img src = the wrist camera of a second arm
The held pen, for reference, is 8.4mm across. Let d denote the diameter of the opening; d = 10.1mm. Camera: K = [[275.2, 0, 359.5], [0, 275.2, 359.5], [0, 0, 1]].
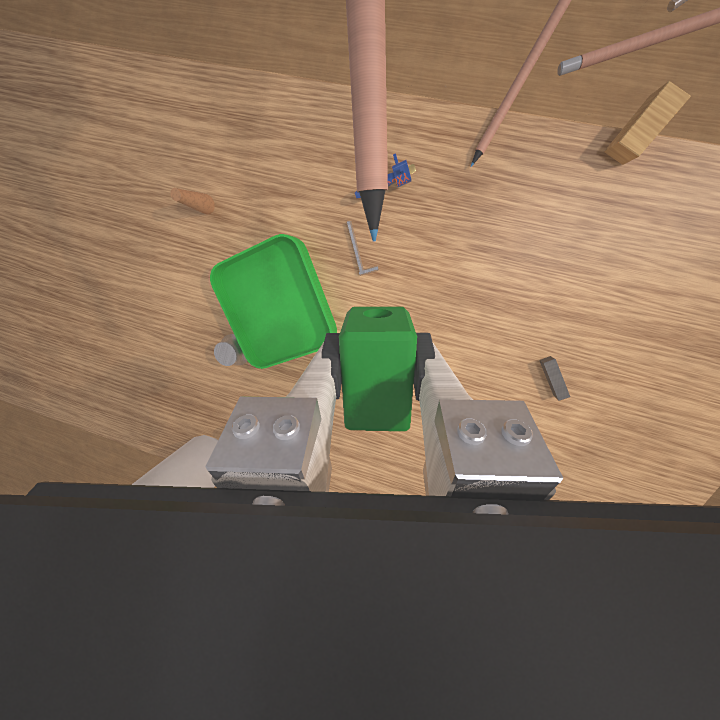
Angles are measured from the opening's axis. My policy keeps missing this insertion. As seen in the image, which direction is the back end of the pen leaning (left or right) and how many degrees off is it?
Left, 2 degrees
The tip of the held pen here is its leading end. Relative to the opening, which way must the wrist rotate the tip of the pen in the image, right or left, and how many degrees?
Left, 2 degrees
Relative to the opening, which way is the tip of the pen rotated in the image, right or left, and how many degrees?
Right, 2 degrees
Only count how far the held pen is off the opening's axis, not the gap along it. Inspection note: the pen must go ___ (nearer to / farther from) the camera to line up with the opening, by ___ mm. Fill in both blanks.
Farther from, 4.3 mm
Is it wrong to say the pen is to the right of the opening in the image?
Yes
